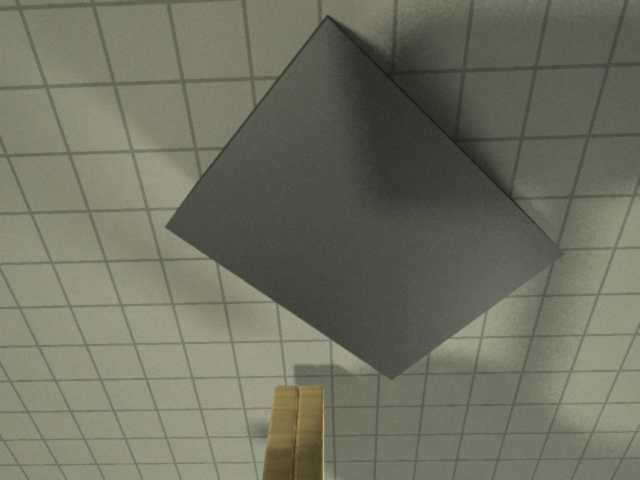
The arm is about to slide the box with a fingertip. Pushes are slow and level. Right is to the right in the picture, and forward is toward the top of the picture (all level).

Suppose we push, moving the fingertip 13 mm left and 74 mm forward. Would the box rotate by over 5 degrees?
Yes

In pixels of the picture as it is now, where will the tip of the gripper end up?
(237, 181)

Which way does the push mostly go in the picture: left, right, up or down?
up

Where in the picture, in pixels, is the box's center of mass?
(362, 215)

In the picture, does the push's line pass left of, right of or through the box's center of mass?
Left of it

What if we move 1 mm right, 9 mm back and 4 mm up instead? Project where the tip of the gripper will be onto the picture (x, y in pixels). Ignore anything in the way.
(303, 423)
